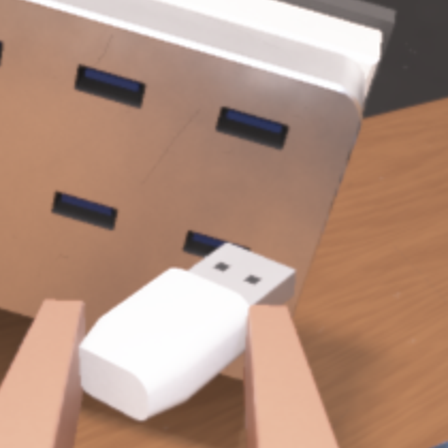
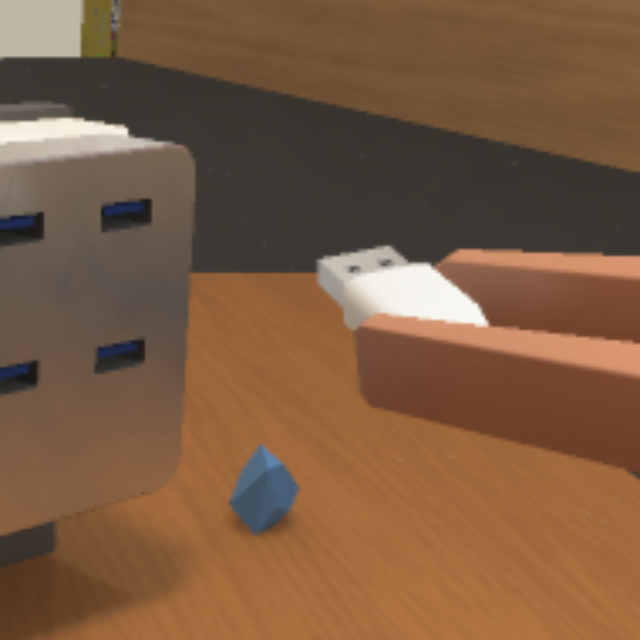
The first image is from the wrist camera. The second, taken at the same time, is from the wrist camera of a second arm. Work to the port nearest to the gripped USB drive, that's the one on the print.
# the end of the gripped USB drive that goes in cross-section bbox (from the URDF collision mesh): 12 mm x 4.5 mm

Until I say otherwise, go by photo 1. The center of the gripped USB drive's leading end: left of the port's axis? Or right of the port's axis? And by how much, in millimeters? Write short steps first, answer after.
Tip at (260, 268), port at (252, 128)
Gap along the axis ≈ 42.3 mm
Pushed straight in, it lands at (288, 150)
Its miss has a component of 41.3 px right
Scale that way ≈ 5.77 px/mm
Offset = 41.3 / 5.77 = 7.2 mm
=> Right, 7.2 mm

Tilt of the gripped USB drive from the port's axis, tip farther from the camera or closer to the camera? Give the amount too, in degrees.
Closer, 11°

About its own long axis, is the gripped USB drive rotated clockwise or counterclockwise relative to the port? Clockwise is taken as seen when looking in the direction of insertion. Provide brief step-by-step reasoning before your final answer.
Across its tip, its midline runs from (226, 254) to (296, 282)
Matched to the port, that would run from (227, 247) to (294, 290)
So it's rolled about 12° counterclockwise
=> Counterclockwise

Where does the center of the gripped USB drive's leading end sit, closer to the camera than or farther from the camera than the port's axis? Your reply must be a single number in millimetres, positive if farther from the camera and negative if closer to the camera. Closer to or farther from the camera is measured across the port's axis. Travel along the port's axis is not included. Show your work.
Photo 1: tip at (260, 268), port at (252, 128)
Photo 2: tip at (353, 265), port at (126, 215)
Let g be the gap along the axis, d the offset away from photo 1's camera, and s the offset to the right in photo 1
s ≈ 7.2 mm
In photo 1 it looks 18.1 mm out along the axis: 0.39 g + 0.92 d - 0.04 s = 18.1
In photo 2 it looks 36.1 mm out along the axis: 0.73 g + 0.18 d + 0.66 s = 36.1
Solving: g = 42.5 mm, d = 2.0 mm
=> 2.0

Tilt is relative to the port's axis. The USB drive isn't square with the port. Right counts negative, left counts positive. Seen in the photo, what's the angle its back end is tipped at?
27°
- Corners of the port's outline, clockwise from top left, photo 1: (221, 105), (290, 125), (282, 150), (214, 130)
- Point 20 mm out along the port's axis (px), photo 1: (236, 176)
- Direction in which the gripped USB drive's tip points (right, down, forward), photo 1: [0.63, -0.50, 0.59]
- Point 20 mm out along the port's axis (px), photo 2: (215, 233)
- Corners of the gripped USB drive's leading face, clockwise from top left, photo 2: (317, 258), (389, 245), (389, 271), (318, 285)
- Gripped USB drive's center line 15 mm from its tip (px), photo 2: (397, 303)
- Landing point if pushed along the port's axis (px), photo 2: (155, 222)
